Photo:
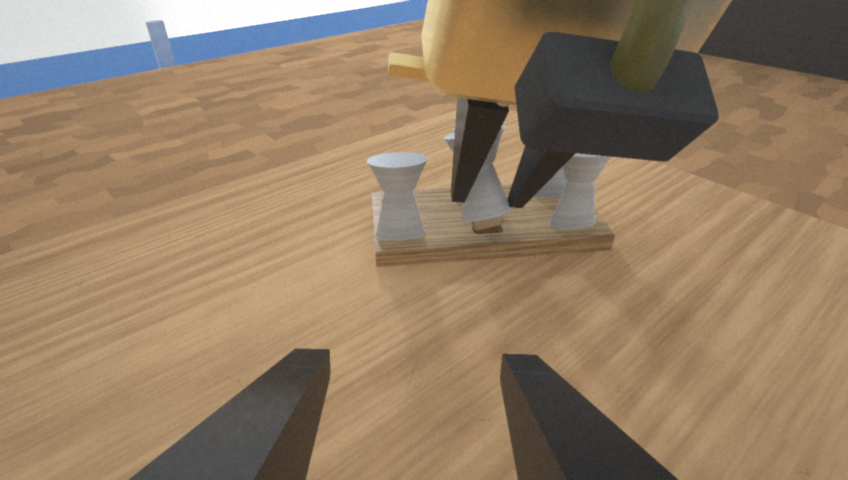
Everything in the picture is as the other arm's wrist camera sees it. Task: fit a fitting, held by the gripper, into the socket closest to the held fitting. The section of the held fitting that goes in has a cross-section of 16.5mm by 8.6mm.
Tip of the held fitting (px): [487, 224]
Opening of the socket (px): [487, 228]
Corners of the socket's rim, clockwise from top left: [471, 225], [500, 223], [504, 232], [474, 234]
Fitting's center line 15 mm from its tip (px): [483, 198]
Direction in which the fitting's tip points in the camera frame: [0.19, 0.89, 0.40]
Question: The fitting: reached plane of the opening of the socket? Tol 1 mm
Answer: No
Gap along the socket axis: 7.7 mm
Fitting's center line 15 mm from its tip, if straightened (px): [489, 200]
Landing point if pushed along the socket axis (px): [486, 236]
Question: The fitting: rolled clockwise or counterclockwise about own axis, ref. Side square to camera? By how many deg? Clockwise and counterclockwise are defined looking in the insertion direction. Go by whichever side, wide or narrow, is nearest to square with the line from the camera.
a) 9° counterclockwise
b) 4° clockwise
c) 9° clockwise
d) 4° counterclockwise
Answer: a
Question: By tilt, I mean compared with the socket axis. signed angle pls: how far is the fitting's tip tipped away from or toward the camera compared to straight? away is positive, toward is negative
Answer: -9°
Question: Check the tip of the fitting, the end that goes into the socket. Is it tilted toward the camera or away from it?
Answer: Toward the camera
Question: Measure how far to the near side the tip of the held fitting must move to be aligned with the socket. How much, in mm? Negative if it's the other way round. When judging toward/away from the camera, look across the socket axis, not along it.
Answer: -7.8
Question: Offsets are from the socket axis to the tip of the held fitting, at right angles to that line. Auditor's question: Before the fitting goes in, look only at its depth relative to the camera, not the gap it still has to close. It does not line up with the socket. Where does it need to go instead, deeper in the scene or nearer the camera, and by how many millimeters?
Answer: Deeper in the scene, 7.8 mm
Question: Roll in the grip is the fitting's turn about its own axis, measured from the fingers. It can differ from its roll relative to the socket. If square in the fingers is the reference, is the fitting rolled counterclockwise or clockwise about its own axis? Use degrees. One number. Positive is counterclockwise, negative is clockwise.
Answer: -1
